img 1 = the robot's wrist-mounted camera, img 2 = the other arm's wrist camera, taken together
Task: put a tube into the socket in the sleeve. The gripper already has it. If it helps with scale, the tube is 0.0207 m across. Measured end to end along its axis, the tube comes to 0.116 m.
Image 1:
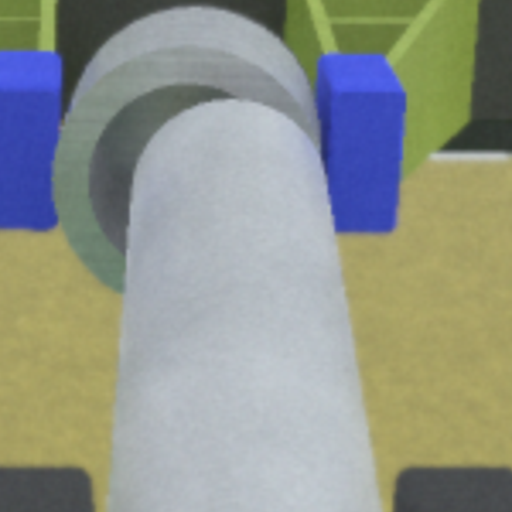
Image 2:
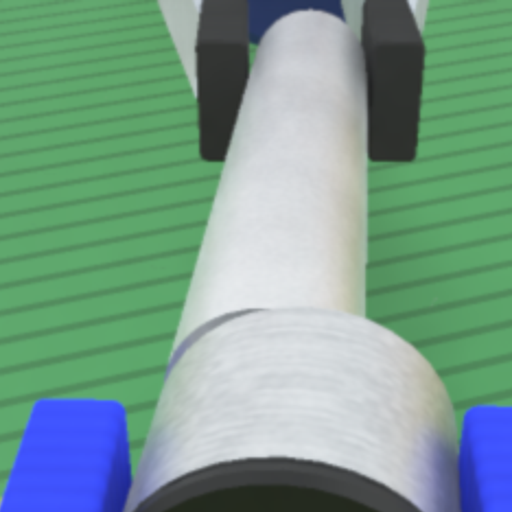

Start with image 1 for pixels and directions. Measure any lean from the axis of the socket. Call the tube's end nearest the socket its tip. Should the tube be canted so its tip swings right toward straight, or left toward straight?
Right
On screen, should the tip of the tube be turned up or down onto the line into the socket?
down
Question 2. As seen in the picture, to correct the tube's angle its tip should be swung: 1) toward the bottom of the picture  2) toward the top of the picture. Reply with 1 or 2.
1
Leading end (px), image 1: (228, 195)
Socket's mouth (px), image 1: (186, 182)
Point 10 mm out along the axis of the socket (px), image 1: (183, 205)
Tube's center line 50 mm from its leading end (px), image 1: (236, 359)
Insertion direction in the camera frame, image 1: [0.11, -0.42, 0.90]
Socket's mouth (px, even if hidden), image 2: (305, 440)
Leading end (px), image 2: (264, 400)
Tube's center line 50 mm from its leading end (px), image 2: (290, 208)
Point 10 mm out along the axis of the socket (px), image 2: (312, 384)
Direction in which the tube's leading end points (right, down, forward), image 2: [-0.05, 0.61, -0.79]
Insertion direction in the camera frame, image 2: [-0.08, 0.64, -0.77]
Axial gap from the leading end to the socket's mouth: 6.2 mm
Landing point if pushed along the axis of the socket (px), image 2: (257, 435)
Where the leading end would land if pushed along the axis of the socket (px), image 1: (229, 181)
